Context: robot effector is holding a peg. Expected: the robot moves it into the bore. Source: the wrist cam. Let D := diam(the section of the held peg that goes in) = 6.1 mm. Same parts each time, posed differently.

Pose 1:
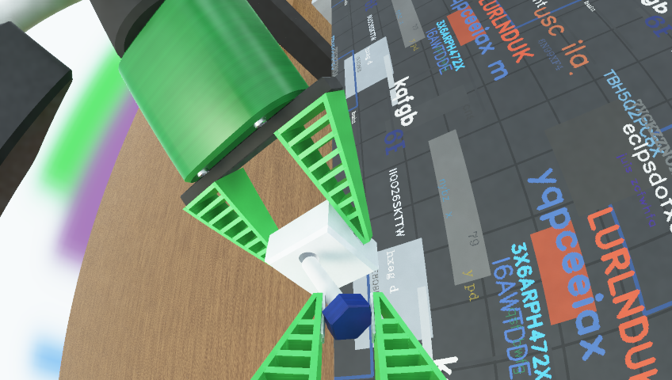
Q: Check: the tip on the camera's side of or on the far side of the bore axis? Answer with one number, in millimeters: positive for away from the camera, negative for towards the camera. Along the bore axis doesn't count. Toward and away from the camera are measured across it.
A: -2.2
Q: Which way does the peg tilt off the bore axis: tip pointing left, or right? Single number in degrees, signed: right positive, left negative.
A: -23
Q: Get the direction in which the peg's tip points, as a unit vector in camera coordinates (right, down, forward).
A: [-0.40, -0.32, 0.86]

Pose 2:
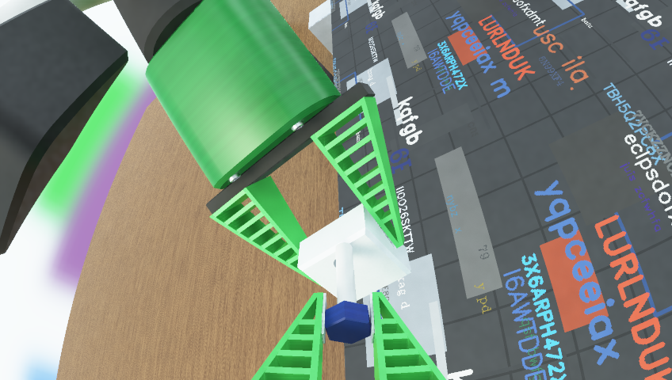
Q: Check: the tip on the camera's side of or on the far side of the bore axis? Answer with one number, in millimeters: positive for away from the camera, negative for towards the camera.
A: -8.0
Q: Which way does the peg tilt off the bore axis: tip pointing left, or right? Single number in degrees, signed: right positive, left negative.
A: -1
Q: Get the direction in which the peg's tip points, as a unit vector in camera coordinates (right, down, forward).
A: [-0.02, -0.56, 0.83]

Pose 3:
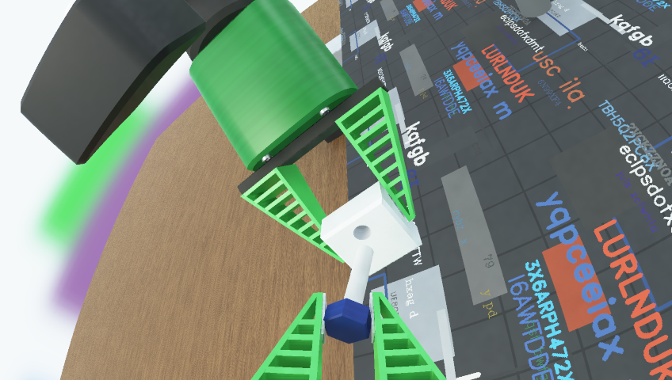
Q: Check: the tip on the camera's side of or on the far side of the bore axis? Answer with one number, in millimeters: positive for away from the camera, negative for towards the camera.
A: -6.9
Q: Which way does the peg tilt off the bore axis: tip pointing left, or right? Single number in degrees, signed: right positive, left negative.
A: 12
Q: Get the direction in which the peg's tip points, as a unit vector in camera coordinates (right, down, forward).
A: [0.22, -0.51, 0.83]

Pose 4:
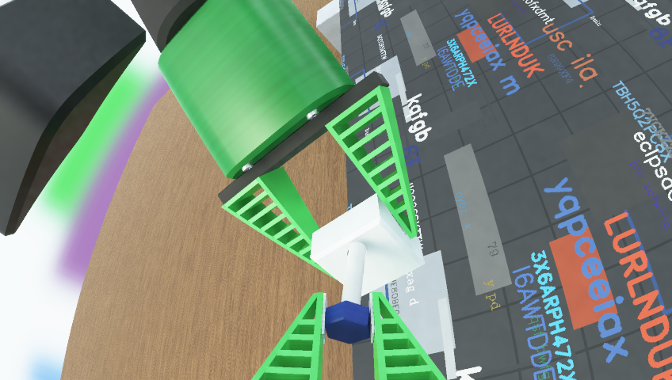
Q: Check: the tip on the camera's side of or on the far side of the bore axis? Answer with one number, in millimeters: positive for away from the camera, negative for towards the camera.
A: -4.6
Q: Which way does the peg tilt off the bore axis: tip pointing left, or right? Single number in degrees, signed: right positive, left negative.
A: 6
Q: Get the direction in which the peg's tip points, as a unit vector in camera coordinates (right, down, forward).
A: [0.13, -0.57, 0.81]

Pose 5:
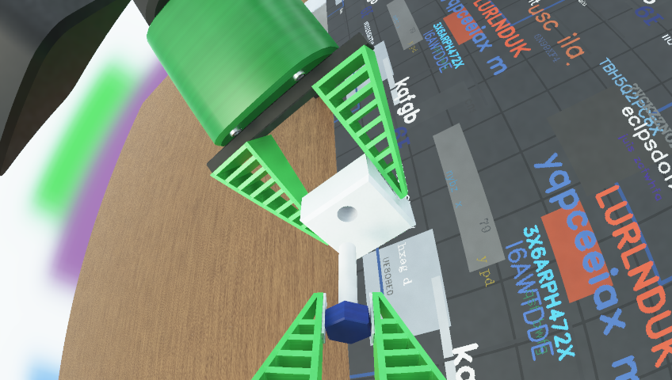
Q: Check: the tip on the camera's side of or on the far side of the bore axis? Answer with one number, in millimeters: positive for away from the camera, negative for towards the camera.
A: 7.6
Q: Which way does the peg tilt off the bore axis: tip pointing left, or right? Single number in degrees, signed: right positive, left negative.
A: 2
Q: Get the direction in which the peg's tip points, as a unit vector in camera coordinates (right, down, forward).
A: [0.02, -0.57, 0.82]

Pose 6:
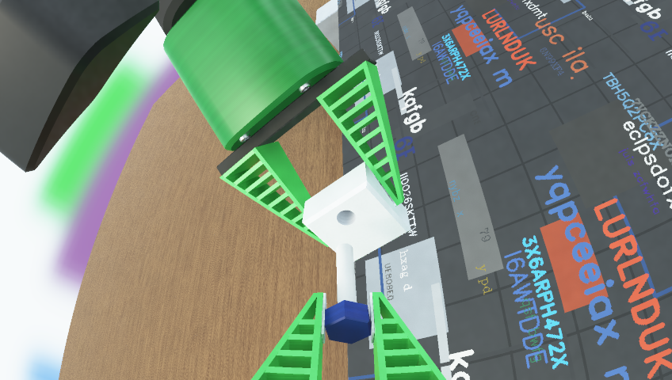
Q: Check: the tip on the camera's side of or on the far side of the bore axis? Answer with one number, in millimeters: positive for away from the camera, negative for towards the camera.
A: 1.2
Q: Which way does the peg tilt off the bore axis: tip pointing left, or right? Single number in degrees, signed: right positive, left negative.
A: -2
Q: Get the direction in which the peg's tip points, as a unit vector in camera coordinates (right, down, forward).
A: [-0.01, -0.55, 0.84]

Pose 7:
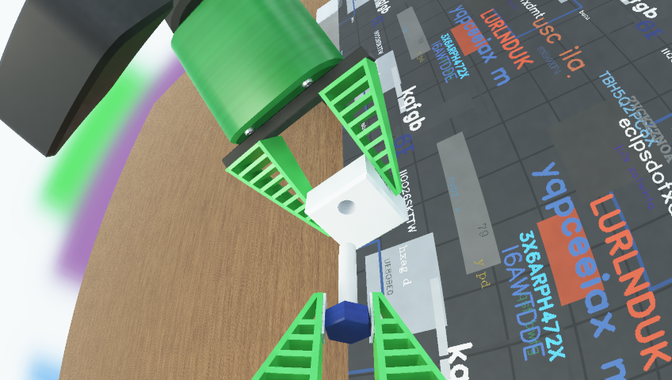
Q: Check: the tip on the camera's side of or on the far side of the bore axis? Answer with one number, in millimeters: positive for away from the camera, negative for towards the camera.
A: 0.0
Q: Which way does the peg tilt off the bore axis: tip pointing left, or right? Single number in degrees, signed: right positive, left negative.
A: 0
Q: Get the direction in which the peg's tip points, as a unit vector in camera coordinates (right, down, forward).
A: [0.02, -0.57, 0.82]

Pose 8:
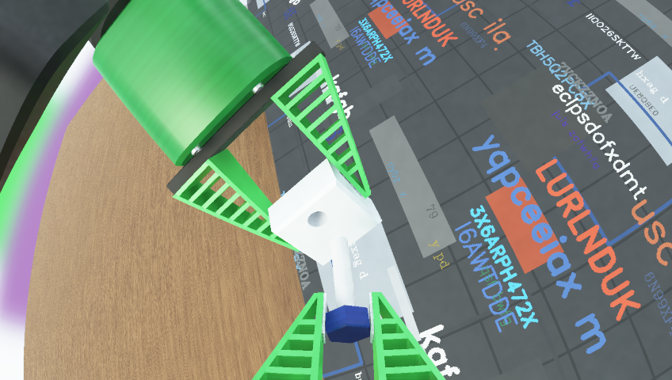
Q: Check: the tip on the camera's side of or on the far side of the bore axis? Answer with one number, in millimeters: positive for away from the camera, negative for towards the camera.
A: 1.5
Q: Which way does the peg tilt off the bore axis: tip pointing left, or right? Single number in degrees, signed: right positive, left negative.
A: 10
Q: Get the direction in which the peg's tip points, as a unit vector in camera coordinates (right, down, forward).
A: [-0.08, -0.68, 0.72]
